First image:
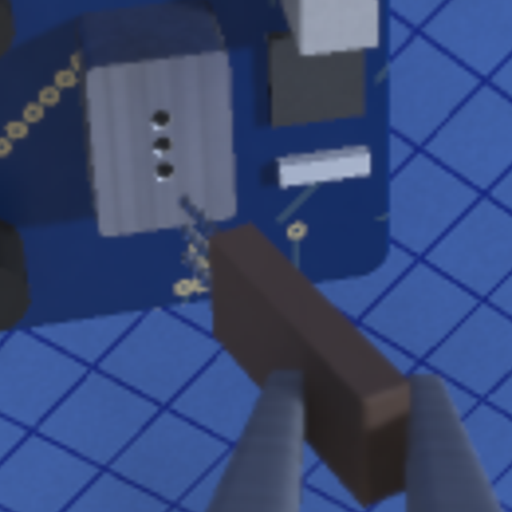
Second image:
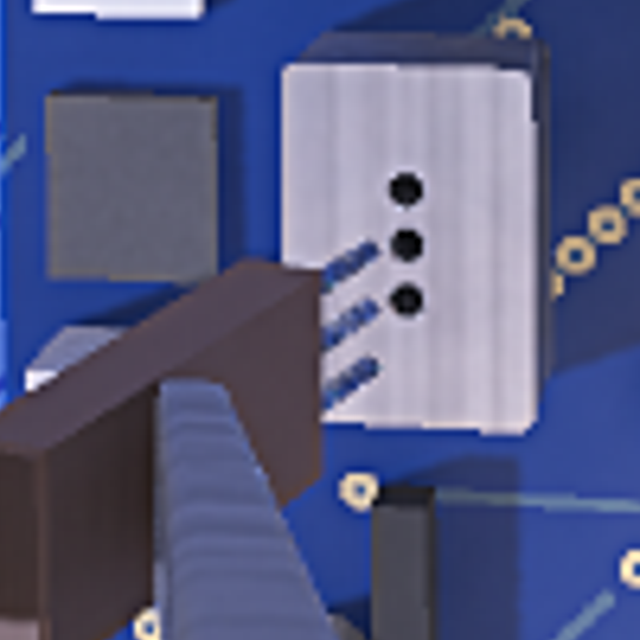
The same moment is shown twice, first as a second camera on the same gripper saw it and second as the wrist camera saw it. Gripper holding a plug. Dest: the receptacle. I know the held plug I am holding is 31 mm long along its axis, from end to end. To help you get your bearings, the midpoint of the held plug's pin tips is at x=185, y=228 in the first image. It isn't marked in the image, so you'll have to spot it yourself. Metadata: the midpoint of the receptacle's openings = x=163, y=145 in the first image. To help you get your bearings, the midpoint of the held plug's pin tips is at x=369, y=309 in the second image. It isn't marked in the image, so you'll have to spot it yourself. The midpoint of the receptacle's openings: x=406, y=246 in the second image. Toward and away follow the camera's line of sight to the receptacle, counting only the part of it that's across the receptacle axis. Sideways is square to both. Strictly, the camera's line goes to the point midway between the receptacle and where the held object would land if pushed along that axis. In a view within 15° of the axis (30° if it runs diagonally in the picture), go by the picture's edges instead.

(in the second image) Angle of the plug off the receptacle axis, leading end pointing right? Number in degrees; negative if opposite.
12
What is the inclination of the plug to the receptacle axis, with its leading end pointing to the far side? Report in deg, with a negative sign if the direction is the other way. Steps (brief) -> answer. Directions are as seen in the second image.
Leading end at x=369, y=309
30 mm back along its center line: x=9, y=555
If it were straight, that would be at x=242, y=520
The difference has a component of 170.9 px to the far side
At about 27.28 px/mm, that's 170.9 / 27.28 = 6.3 mm
Its rear end leans asin(6.3 / 30) = 12° that way, so its leading end points to the near side
Answer: -12
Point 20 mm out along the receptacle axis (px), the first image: x=202, y=297
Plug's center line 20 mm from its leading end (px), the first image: x=310, y=363
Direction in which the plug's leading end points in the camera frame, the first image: [-0.50, -0.34, 0.80]
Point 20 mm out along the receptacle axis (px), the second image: x=339, y=358
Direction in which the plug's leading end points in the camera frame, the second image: [0.50, -0.11, 0.86]
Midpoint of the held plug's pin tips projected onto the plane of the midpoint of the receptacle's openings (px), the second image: x=405, y=247
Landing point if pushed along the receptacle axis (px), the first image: x=163, y=145
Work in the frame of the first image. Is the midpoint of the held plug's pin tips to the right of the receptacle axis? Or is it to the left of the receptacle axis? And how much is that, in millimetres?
0.0 mm
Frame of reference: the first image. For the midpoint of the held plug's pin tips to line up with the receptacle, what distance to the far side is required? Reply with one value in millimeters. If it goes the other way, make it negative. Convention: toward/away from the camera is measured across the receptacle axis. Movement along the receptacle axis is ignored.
0.0
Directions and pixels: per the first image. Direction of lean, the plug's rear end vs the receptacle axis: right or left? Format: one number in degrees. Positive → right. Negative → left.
17
